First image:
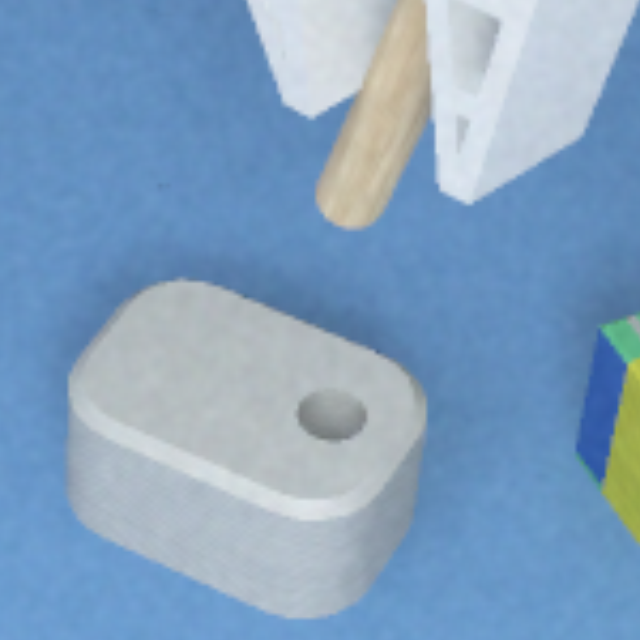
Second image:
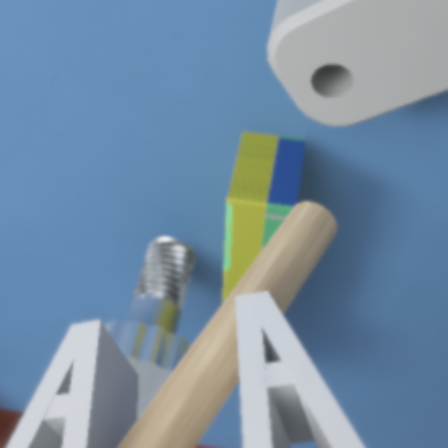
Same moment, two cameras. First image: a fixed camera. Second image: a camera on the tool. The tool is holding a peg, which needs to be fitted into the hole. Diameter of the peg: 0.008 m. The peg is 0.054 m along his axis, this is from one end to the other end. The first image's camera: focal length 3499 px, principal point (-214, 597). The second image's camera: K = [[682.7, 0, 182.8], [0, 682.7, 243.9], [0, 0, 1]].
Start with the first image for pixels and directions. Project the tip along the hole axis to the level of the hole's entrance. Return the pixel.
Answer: (327, 418)

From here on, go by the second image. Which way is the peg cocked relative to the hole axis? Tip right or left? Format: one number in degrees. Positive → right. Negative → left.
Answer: 20

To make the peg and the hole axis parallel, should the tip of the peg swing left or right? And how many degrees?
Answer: left, 20°

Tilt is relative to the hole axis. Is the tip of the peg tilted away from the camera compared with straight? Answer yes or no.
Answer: yes

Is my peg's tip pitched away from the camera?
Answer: Yes.

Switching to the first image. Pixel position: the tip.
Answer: (351, 195)

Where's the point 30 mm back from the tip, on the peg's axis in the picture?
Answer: (407, 74)

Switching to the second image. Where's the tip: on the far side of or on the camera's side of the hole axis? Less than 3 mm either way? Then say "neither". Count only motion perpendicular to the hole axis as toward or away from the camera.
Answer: neither

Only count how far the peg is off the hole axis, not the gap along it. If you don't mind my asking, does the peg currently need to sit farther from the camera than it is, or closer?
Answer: farther

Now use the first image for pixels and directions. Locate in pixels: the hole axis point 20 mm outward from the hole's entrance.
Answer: (344, 300)

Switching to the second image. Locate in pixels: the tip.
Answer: (314, 221)

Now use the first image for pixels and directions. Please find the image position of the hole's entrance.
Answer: (331, 414)

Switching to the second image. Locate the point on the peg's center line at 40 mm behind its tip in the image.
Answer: (181, 411)

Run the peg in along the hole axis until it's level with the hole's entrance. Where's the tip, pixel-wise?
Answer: (331, 78)

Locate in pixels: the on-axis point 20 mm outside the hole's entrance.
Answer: (323, 150)

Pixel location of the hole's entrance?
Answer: (332, 81)
